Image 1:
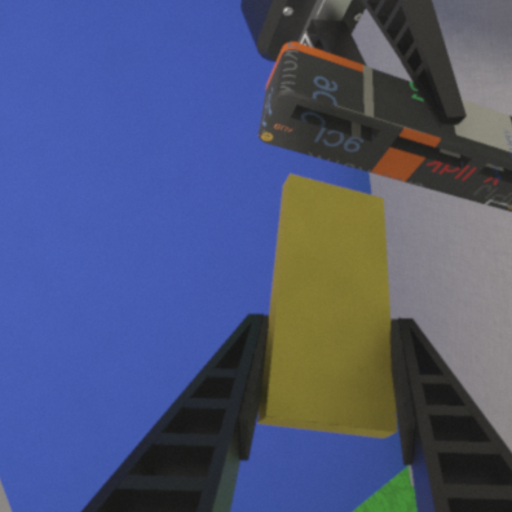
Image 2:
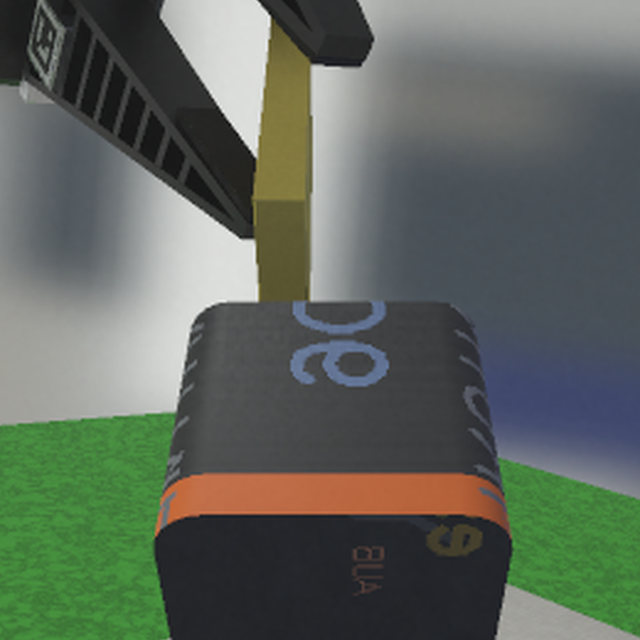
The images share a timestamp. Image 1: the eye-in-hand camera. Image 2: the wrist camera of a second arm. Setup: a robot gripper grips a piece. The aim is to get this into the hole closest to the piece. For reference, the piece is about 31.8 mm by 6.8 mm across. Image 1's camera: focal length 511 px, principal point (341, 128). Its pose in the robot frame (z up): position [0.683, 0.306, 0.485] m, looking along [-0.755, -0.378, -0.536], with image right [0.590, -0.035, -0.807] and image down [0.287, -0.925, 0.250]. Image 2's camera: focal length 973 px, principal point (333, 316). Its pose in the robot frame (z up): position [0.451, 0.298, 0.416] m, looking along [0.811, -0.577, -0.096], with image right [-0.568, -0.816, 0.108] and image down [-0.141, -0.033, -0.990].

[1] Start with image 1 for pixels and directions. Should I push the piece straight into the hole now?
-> Yes. It's lined up and straight, so push it straight in.
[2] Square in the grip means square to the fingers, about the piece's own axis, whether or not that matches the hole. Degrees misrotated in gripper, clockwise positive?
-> +21°
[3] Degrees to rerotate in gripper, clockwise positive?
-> -21°
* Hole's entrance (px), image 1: (336, 124)
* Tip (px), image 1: (334, 191)
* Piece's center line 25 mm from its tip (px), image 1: (332, 263)
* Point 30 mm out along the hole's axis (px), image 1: (333, 193)
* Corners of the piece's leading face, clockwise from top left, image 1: (289, 172), (383, 197), (374, 208), (282, 185)
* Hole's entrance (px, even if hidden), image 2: (273, 456)
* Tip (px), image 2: (282, 297)
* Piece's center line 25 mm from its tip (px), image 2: (287, 199)
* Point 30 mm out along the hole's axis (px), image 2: (283, 294)
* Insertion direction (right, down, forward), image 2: [0.00, 0.64, -0.77]
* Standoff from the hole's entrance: 29.4 mm
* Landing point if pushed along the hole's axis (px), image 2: (272, 456)
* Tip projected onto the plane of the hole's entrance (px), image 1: (336, 123)
